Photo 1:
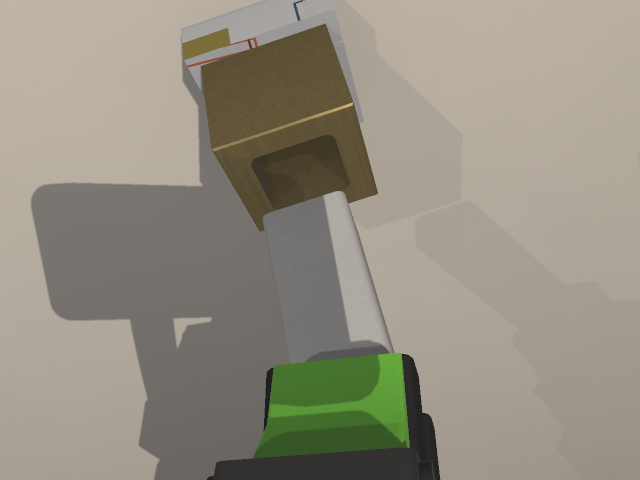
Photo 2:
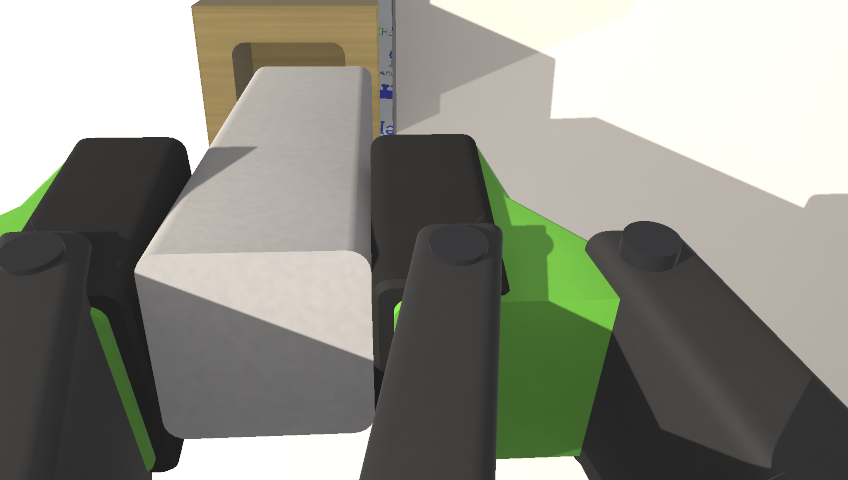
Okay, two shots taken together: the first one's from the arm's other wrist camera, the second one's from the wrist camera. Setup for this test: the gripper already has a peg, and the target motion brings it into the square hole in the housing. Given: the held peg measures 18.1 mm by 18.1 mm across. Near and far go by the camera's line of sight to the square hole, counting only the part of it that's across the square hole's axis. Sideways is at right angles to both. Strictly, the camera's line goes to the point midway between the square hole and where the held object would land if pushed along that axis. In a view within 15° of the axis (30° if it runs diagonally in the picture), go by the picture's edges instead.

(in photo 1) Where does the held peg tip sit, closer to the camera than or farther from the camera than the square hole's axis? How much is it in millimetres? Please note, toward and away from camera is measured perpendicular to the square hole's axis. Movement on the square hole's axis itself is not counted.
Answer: farther, 4.9 mm

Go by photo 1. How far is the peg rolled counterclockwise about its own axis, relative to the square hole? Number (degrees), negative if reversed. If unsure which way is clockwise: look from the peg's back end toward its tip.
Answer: 0

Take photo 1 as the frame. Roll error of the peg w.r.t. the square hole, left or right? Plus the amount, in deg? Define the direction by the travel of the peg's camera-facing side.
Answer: 0°

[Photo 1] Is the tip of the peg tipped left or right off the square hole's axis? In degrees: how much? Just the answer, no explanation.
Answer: 0°
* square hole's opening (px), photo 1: (302, 174)
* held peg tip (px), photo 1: (312, 226)
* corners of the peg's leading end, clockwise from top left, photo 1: (259, 215), (343, 188), (359, 237), (285, 260)
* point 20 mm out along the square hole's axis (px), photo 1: (319, 245)
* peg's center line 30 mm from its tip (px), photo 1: (342, 350)
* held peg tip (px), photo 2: (315, 123)
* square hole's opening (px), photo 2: (291, 98)
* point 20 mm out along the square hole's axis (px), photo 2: (278, 134)
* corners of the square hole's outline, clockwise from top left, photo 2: (230, 42), (344, 42), (348, 149), (242, 150)
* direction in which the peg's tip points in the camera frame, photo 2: [-0.06, -0.44, 0.89]
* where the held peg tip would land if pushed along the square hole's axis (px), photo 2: (320, 104)
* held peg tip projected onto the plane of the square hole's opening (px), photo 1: (303, 189)
